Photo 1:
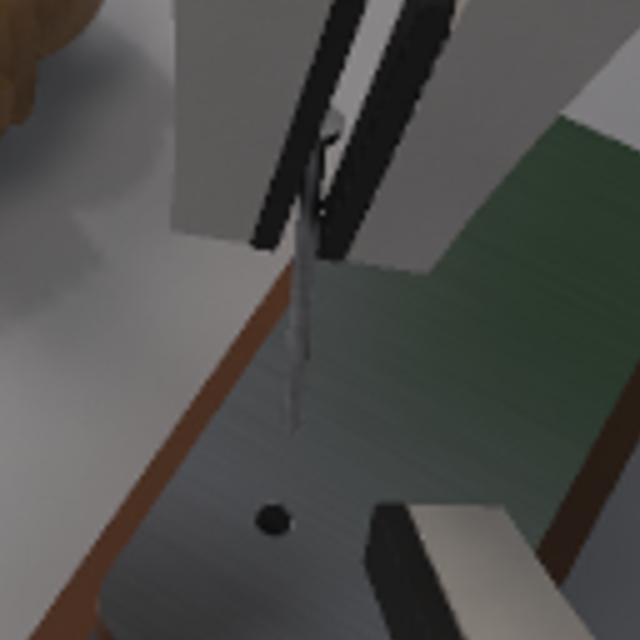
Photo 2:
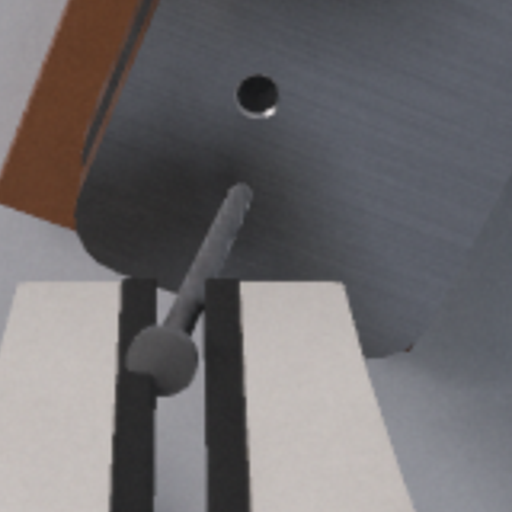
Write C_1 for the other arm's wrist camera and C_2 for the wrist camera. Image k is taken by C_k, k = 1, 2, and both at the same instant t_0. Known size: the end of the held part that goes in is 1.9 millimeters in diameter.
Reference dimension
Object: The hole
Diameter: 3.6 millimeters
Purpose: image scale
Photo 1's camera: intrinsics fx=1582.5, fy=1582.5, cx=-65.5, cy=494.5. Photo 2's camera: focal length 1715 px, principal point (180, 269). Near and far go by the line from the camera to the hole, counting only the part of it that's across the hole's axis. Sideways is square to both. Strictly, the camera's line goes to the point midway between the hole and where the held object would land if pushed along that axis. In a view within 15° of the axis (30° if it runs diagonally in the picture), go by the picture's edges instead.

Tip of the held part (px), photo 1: (291, 438)
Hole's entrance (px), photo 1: (274, 518)
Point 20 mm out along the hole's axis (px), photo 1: (316, 420)
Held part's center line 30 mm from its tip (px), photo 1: (310, 197)
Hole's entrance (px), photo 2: (257, 96)
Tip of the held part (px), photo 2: (245, 185)
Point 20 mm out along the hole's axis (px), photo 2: (268, 190)
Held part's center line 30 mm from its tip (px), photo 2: (182, 318)
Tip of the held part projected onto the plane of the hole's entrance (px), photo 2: (238, 104)
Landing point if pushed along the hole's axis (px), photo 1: (257, 522)
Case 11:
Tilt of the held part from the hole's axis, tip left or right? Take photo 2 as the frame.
Right
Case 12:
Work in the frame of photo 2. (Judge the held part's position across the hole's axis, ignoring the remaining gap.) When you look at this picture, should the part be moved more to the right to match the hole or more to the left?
right
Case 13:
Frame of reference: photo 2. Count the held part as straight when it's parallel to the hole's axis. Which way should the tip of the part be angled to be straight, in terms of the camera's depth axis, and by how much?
Toward the camera, 9°
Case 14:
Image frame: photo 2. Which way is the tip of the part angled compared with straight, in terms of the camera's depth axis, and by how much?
Away from the camera, 9°
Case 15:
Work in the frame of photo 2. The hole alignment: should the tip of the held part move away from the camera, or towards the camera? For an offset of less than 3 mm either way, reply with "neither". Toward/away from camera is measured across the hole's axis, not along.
neither
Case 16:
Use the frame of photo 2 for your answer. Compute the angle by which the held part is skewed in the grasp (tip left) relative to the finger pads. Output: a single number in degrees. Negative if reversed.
-9
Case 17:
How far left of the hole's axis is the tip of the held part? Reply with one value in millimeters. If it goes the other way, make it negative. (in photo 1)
+1.4
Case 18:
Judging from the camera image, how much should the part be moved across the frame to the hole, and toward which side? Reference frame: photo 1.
1.4 mm toward the right
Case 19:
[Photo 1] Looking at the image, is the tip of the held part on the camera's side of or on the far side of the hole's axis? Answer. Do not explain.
Camera's side
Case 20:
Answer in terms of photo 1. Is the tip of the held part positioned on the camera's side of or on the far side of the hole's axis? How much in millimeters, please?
Camera's side, 1.2 mm
